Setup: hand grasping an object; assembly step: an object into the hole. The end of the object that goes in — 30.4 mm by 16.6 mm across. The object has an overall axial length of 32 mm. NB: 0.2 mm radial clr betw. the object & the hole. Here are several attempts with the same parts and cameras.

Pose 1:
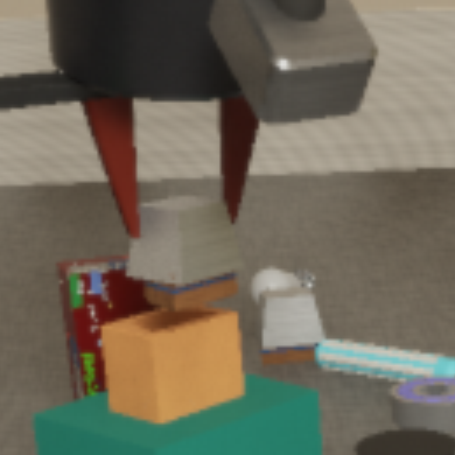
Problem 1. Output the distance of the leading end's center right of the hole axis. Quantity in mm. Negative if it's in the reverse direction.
6.6

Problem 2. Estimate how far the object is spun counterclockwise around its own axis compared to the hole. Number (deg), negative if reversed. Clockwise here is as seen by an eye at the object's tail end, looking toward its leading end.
5.7

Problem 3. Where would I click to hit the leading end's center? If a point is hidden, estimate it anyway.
(187, 300)

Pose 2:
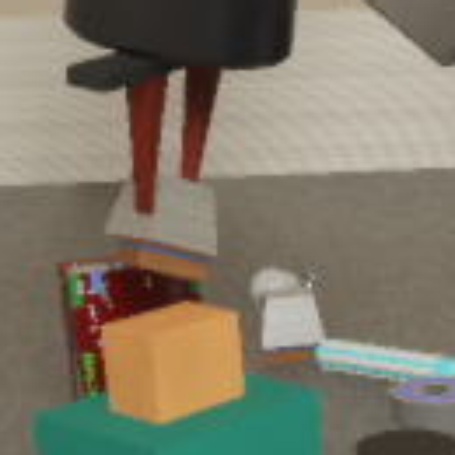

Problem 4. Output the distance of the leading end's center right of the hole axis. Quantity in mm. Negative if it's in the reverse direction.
-2.8

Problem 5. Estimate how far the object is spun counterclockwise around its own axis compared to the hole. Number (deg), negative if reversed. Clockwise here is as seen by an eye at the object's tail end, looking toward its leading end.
-2.3

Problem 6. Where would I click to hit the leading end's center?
(156, 271)

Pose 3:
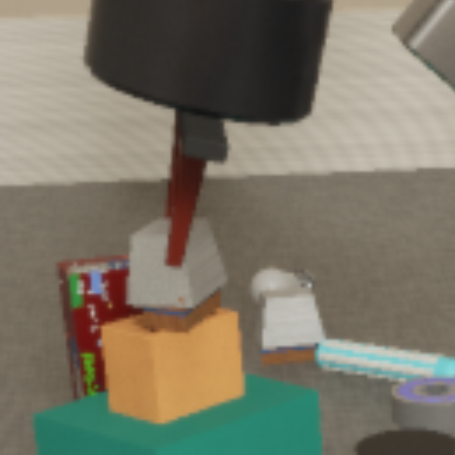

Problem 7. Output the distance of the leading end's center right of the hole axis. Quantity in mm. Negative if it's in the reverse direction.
4.1

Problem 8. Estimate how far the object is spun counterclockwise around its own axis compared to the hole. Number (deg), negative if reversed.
23.8

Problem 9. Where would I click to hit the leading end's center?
(181, 319)

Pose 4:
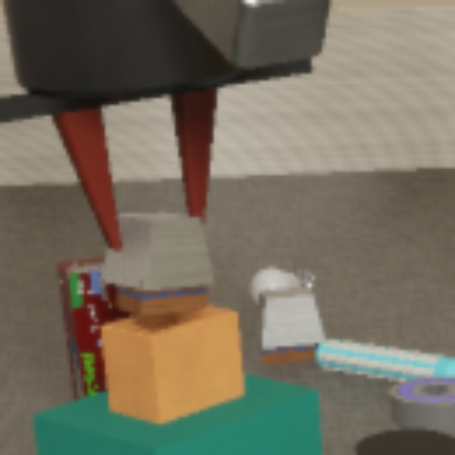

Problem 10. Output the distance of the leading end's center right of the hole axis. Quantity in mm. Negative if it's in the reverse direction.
-3.5

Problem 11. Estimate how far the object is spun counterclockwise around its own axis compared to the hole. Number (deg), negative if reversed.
1.4

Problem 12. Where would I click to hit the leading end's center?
(158, 309)
